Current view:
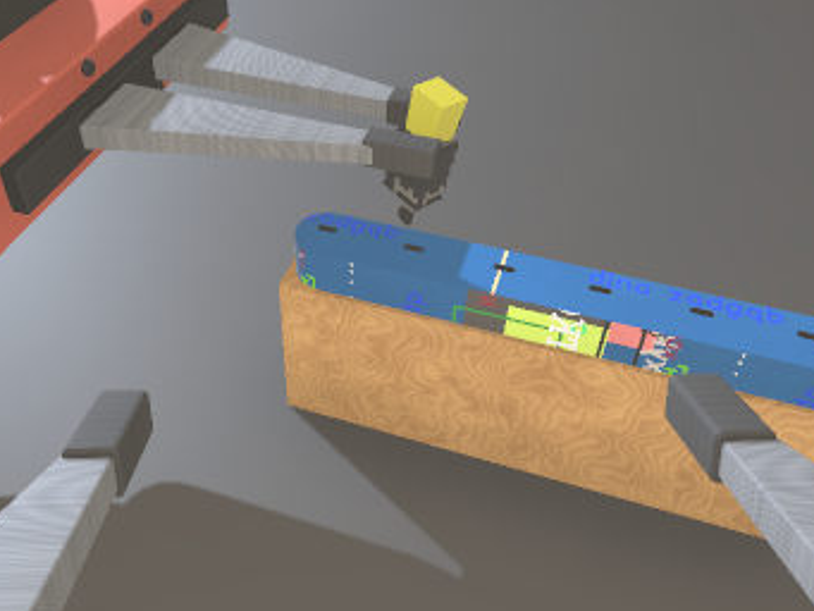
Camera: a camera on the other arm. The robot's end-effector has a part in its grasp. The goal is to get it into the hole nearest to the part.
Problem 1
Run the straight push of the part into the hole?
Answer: Not yet. Tilt the part's top 9.9° to the left and 2.6° away from the viewer, pivoting on its tip. Roll it 29.3° anticlockwise, as seen from its top. Move the part 3.6 mm to the right and 1.5 mm toward the viewer. Then slide it straight in.
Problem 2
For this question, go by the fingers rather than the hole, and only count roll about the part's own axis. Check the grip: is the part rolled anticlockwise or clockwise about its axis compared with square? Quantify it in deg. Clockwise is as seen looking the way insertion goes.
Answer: Hard to tell from this view: somewhere between 48.0° clockwise and 1.0° clockwise. I'd look again from closer, or from another side.
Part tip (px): [403, 220]
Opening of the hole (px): [413, 248]
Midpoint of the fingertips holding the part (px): [448, 137]
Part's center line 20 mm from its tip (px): [418, 168]
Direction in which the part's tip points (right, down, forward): [-0.16, 0.66, 0.73]
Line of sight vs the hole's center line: 50.5°
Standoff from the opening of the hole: 9.6 mm
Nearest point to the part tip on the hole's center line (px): [415, 223]
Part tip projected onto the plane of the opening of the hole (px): [402, 244]
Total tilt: 10.2°
